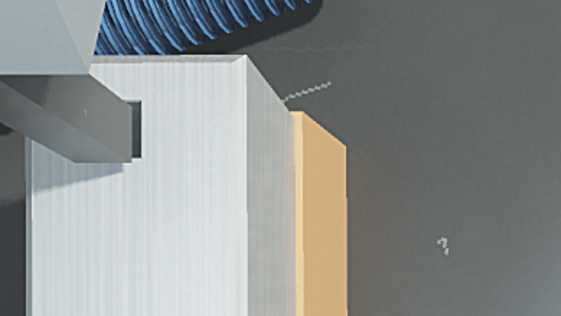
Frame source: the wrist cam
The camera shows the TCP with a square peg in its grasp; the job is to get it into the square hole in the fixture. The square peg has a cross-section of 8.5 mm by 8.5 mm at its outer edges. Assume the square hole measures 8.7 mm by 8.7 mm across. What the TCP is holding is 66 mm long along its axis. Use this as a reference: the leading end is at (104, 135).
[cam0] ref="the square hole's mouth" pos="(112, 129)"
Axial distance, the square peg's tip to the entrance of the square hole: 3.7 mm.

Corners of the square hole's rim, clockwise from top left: (83, 101), (140, 100), (140, 157), (84, 158)
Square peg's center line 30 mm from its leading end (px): (17, 78)
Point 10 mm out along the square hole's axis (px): (88, 112)
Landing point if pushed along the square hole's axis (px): (112, 141)

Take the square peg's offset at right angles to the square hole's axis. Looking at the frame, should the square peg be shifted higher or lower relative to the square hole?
Higher

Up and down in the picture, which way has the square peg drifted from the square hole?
Down
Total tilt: 0°
